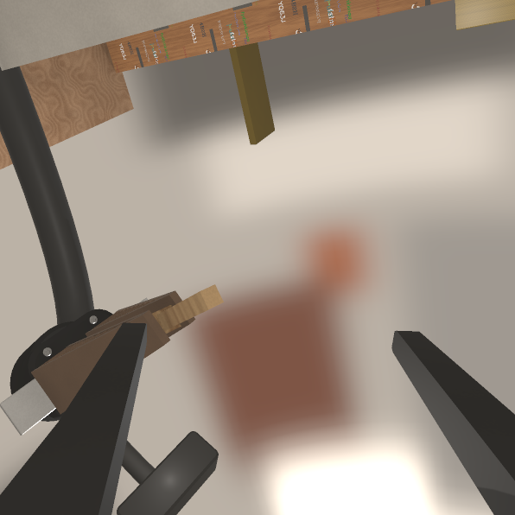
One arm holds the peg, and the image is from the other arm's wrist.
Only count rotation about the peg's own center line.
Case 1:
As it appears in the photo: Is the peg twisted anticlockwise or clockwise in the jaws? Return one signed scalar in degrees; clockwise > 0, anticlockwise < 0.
11
